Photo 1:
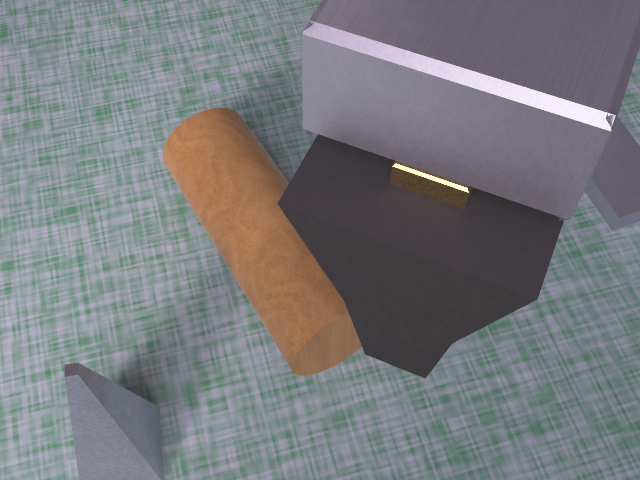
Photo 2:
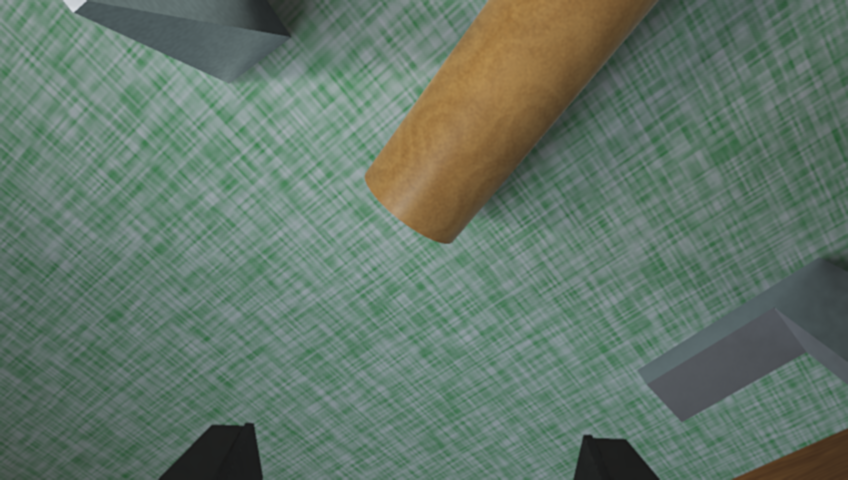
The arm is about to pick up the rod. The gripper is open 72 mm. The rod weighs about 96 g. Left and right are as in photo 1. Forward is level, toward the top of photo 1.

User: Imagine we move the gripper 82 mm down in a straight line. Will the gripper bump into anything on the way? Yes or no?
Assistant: No
